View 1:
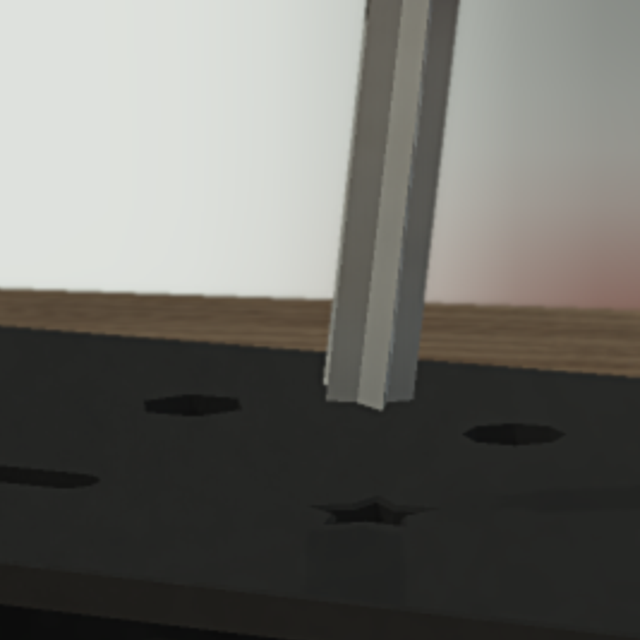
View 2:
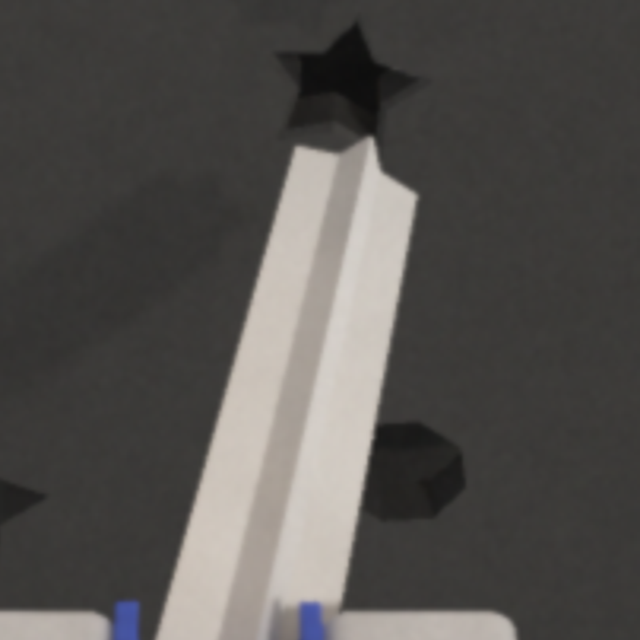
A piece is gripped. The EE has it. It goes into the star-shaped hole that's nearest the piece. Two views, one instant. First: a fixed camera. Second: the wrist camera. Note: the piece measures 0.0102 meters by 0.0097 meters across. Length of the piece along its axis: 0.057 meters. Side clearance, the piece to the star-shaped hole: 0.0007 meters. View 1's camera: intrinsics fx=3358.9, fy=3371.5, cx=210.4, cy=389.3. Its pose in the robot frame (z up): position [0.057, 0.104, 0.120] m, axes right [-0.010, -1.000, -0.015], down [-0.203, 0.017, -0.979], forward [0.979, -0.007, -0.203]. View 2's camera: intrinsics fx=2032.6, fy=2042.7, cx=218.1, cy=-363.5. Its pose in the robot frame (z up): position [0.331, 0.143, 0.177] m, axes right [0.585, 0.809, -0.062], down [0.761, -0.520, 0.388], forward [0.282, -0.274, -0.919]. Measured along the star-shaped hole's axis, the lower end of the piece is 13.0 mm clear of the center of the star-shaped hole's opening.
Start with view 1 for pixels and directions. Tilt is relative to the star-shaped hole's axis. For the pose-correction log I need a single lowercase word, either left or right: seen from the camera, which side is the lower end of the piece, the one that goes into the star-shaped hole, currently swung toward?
left

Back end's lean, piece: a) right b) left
a

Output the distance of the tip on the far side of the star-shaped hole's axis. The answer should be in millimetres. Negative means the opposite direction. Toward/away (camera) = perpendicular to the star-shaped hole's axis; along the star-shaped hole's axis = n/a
0

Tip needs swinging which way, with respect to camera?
Toward the camera.

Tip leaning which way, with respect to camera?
Away from the camera.

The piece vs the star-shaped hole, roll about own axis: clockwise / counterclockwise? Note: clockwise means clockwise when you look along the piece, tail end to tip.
Clockwise

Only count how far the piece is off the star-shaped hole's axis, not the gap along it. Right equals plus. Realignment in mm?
1 mm

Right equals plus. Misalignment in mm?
-1 mm
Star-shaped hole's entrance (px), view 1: [370, 511]
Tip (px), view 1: [364, 395]
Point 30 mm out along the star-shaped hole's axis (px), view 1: [369, 241]
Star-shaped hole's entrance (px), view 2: [342, 89]
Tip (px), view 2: [349, 186]
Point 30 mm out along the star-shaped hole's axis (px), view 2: [339, 339]
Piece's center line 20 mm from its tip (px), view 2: [307, 361]
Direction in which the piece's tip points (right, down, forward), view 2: [0.20, -0.37, 0.91]
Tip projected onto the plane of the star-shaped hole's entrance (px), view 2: [349, 88]
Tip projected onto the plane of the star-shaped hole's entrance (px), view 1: [364, 511]

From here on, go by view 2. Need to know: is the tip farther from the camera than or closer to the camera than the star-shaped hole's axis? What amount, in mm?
0 mm

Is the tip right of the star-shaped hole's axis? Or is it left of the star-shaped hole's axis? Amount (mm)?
1 mm right
